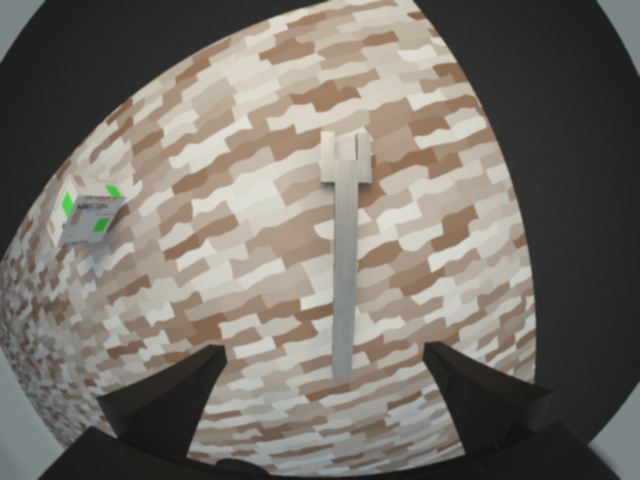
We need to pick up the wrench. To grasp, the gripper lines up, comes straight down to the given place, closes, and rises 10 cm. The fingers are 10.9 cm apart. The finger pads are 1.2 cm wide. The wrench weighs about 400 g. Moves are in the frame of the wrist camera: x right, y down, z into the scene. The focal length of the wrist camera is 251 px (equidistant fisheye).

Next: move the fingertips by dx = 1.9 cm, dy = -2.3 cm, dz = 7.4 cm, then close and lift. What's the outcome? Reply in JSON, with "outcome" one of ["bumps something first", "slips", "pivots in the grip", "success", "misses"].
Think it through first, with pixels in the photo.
Open fingertips: [278, 290] and [411, 286]
Their height above the table: 2.0 cm
Way in: clear.
Between the pads: nothing. They close 0.9 cm short of it.
Answer: {"outcome": "misses"}

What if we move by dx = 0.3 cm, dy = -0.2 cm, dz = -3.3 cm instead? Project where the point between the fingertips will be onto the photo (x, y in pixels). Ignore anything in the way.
[333, 387]

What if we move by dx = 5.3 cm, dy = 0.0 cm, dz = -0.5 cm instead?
[423, 355]

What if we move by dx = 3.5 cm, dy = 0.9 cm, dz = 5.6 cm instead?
[370, 334]

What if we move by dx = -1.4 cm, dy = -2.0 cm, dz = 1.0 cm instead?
[299, 316]

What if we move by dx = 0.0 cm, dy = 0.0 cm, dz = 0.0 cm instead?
[324, 358]

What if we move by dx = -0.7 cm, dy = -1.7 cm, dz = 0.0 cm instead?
[311, 328]

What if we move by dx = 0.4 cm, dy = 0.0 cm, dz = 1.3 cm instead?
[331, 348]

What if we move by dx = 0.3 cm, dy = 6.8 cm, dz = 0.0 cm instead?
[328, 445]
